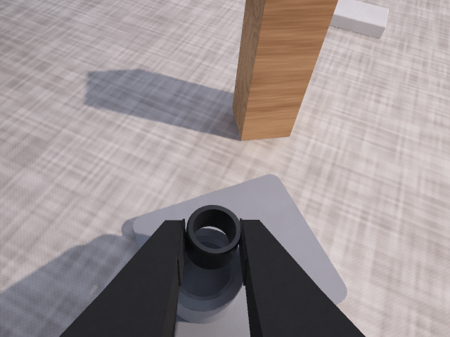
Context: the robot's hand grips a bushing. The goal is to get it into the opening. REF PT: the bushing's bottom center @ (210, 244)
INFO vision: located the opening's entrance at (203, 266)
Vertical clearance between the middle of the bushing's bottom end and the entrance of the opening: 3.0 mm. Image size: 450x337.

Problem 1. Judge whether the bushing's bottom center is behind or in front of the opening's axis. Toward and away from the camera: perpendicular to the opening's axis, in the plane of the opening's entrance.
Behind

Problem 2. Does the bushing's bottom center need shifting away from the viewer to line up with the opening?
No

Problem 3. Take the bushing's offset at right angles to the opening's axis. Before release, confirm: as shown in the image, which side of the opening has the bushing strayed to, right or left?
Right

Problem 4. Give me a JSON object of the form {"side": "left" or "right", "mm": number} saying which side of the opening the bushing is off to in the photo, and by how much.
{"side": "right", "mm": 2.1}

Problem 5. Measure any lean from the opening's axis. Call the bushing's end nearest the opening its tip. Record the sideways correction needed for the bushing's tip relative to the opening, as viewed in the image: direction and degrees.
Right, 4.7°

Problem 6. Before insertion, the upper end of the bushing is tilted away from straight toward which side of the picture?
Right
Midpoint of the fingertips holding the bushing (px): (212, 230)
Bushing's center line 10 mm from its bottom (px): (213, 234)
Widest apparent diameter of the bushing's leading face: 51 px
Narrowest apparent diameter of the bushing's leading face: 47 px
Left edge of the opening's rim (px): (175, 264)
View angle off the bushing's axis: 25.0°
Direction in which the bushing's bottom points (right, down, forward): [-0.14, 0.59, 0.79]
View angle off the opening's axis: 18.9°
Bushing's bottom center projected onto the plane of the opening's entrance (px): (209, 247)
